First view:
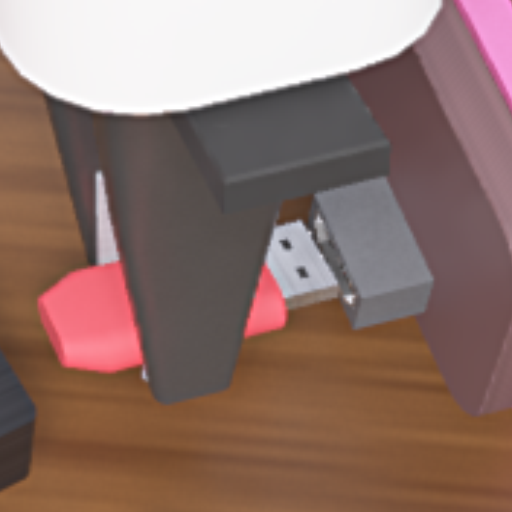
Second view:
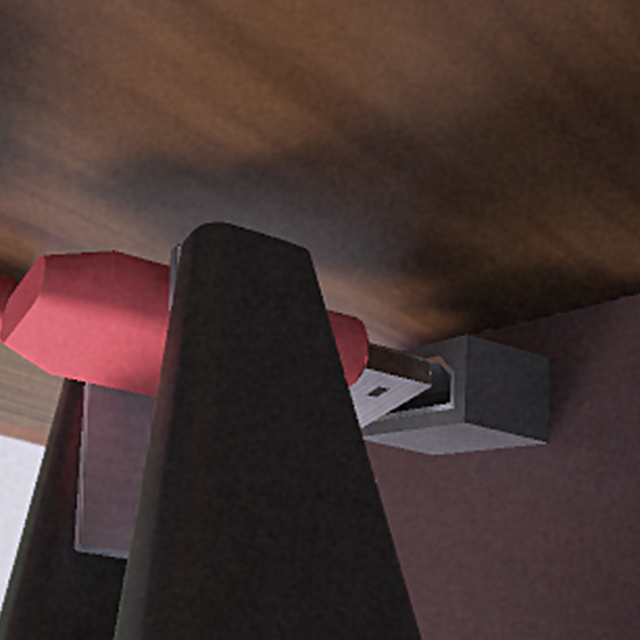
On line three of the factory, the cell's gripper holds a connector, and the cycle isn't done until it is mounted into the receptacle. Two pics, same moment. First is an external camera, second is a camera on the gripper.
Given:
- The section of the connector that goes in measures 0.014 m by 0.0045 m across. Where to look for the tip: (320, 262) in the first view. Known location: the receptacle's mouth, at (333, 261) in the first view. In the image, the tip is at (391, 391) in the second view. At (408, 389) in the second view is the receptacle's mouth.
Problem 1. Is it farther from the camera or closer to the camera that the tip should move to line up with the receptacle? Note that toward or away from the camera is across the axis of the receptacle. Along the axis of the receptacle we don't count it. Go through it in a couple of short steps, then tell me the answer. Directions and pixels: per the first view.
The first view: tip at (320, 262), receptacle at (333, 261)
The second view: tip at (391, 391), receptacle at (408, 389)
Let g be the gap along the axis, d the offset away from the first view's camera, and s the offset downward in the first view
s ≈ -0.3 mm
In the first view it looks 1.9 mm out along the axis: 0.96 g + 0.3 d = 1.9
In the second view it looks 0.7 mm across the axis (down is positive): -0.98 d - 0.2 s = 0.7
Solving: g = 2.2 mm, d = -0.7 mm
Answer: farther

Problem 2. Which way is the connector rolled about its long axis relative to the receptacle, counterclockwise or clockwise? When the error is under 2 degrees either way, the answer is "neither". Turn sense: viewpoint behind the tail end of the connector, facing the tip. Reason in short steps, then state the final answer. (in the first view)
Across its tip, its midline runs from (302, 231) to (339, 294)
Matched to the receptacle, that would run from (302, 223) to (338, 302)
So it's rolled about 15° counterclockwise
Answer: counterclockwise
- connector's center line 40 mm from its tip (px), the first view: (67, 327)
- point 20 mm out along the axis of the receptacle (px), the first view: (208, 292)
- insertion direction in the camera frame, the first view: [0.96, -0.20, 0.17]
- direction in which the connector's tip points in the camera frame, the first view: [0.96, -0.21, 0.18]
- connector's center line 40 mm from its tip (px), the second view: (46, 306)
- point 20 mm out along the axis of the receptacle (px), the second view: (251, 349)
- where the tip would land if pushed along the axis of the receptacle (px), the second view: (407, 395)
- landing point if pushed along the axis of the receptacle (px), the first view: (334, 259)
